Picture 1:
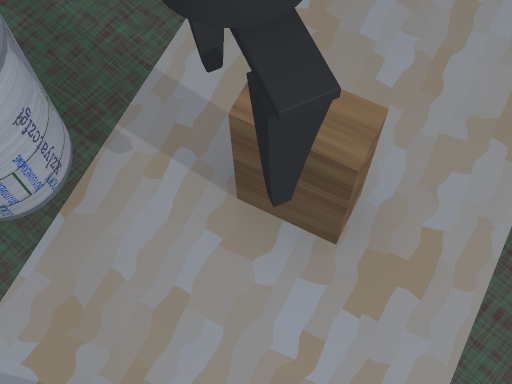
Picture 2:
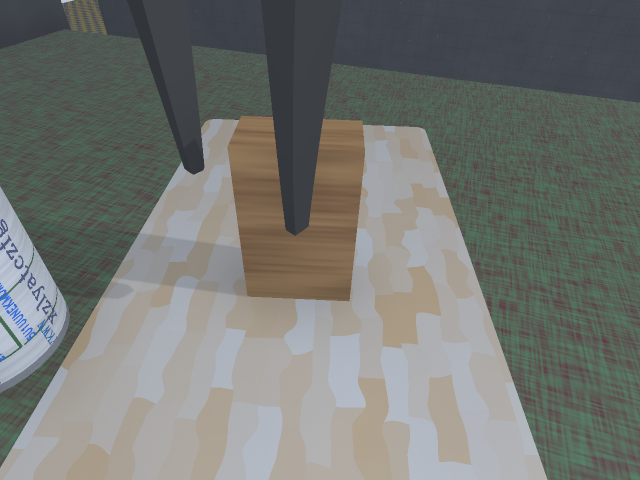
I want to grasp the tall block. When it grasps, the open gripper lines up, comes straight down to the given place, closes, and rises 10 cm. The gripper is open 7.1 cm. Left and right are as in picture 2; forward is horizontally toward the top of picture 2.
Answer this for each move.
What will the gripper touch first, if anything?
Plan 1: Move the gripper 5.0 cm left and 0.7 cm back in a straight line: Nothing
